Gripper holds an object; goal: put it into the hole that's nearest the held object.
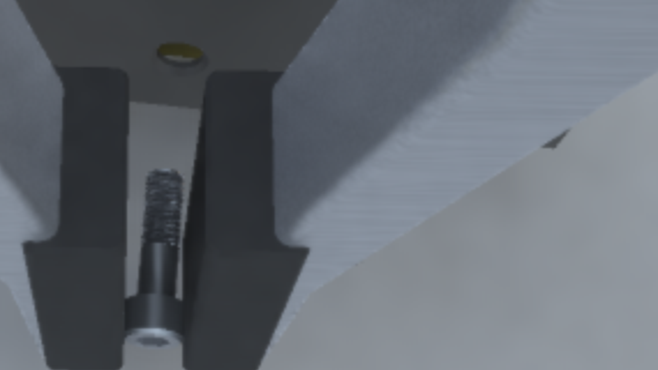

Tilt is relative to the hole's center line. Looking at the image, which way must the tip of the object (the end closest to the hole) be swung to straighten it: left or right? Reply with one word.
right
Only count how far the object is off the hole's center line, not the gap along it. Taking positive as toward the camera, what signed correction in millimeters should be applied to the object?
-1.5 mm
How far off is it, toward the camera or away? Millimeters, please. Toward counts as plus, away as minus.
+1.5 mm
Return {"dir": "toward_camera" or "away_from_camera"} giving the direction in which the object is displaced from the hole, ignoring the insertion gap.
{"dir": "toward_camera"}
